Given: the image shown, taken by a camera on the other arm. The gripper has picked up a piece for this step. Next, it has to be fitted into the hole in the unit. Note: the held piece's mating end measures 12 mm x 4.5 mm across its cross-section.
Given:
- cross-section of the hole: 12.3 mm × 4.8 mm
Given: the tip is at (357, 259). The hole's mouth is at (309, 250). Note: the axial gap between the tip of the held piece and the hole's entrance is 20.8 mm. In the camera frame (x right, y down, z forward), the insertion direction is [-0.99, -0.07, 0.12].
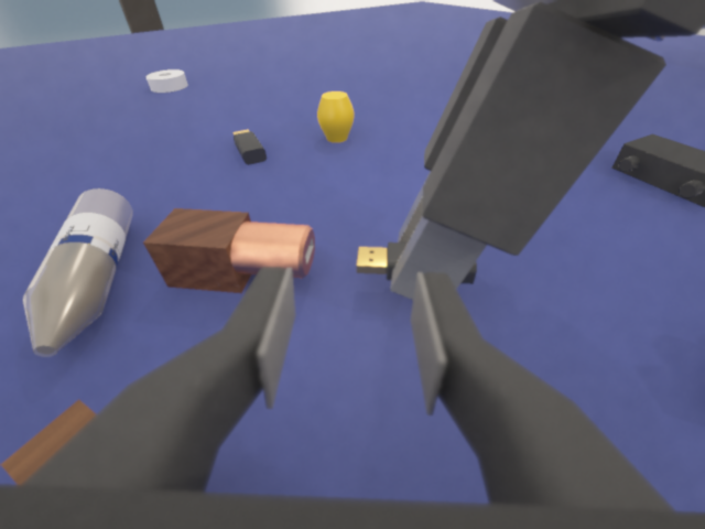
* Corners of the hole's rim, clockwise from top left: (312, 237), (313, 245), (306, 264), (305, 255)
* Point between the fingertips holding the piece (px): (416, 268)
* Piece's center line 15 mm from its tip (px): (394, 261)
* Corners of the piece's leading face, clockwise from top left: (358, 246), (358, 254), (356, 273), (356, 265)
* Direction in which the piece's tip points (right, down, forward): [-1.00, -0.04, 0.09]
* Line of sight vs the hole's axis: 76°
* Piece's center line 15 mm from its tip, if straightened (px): (394, 262)
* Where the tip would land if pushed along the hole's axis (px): (308, 256)
